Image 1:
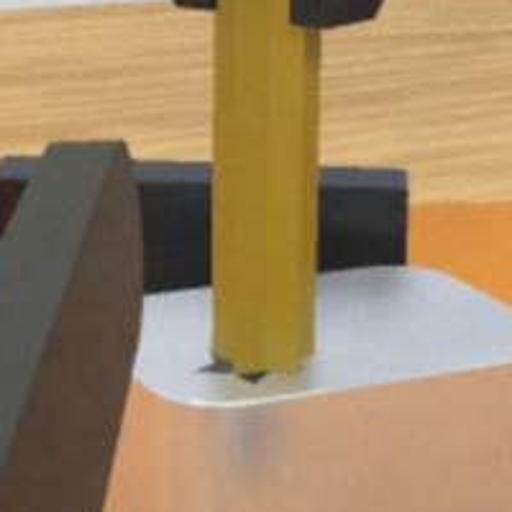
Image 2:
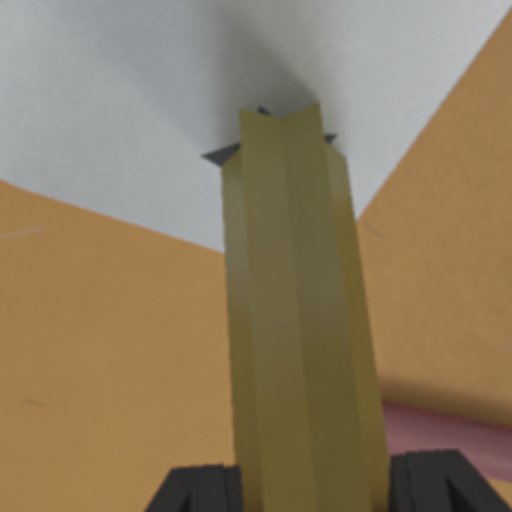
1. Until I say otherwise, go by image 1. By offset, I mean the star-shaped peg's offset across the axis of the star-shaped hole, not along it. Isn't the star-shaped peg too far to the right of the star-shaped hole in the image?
Yes
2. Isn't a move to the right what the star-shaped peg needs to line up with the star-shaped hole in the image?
No
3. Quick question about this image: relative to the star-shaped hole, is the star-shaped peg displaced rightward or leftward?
It's displaced rightward.
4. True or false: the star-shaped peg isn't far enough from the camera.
False
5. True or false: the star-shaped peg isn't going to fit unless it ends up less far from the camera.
True
